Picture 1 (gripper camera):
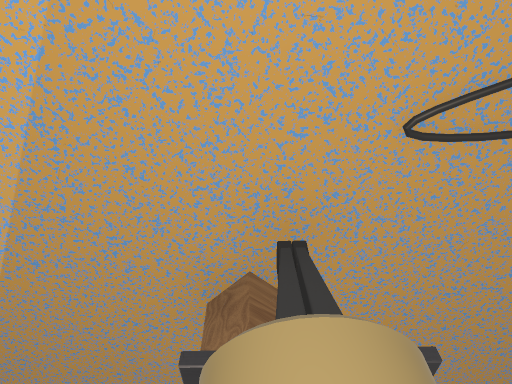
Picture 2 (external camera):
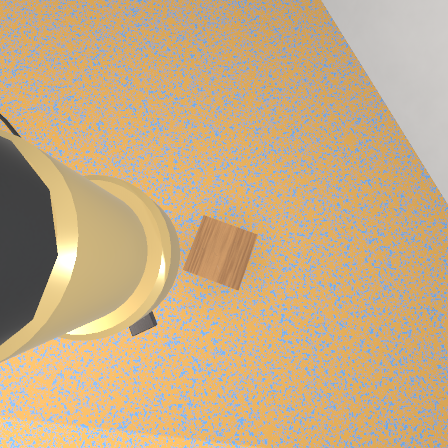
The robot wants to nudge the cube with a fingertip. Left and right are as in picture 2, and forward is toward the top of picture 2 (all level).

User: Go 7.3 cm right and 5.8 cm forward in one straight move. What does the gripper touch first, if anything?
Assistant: The cube
